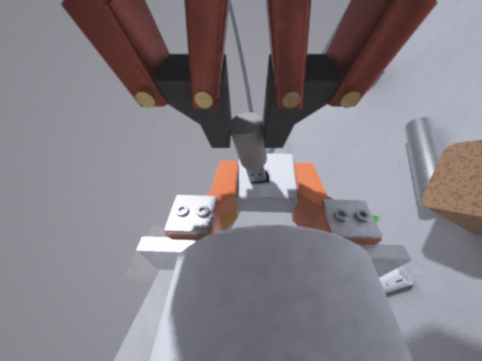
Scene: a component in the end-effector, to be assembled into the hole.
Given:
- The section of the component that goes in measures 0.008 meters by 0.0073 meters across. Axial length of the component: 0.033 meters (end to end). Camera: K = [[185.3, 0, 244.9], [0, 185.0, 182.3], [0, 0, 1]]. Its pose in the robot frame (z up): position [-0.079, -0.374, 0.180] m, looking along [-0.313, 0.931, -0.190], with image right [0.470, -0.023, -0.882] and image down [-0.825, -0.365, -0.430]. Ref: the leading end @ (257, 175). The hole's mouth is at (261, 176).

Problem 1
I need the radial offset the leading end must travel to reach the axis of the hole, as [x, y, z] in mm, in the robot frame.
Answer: [0.9, -0.1, -1.8]
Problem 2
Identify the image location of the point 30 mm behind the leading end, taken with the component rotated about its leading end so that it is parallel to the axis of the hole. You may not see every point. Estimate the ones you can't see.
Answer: (261, 128)
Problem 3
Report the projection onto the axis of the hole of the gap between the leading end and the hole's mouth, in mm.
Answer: 1.0 mm
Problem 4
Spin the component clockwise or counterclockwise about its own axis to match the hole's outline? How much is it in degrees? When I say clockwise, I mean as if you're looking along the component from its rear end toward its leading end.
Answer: clockwise, 1.5 degrees
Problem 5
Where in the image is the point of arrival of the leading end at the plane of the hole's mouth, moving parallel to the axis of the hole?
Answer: (257, 176)
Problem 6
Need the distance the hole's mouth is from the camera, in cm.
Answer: 9.5 cm
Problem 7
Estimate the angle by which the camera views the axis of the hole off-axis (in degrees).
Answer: 34.6 degrees
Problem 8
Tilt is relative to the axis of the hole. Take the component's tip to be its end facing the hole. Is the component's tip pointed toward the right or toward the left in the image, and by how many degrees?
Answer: Toward the right, 10.3°
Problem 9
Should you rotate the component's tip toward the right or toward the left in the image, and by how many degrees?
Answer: Toward the left, 10.3°
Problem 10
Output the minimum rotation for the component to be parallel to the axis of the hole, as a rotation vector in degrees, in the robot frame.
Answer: [6, 8, 3]
